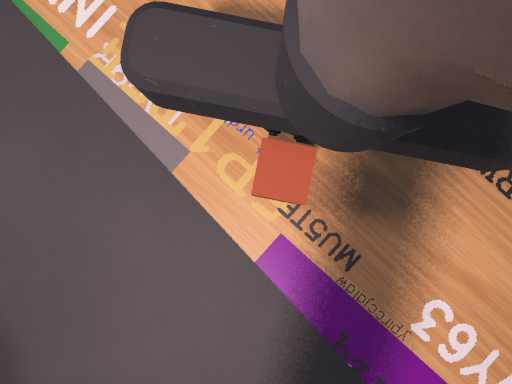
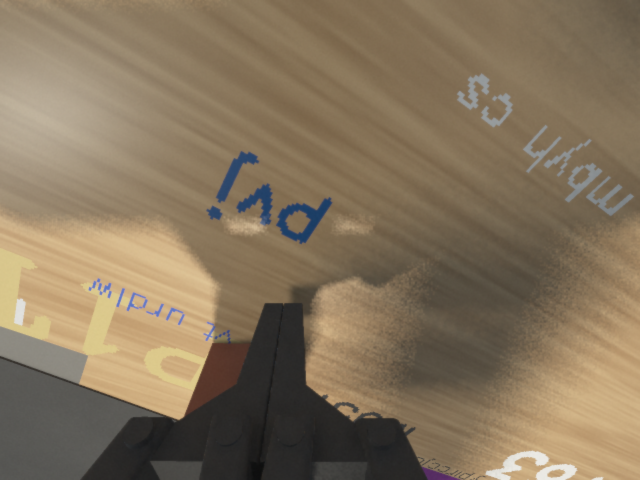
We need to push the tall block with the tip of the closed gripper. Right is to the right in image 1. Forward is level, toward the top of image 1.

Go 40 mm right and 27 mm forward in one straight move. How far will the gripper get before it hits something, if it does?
All the way
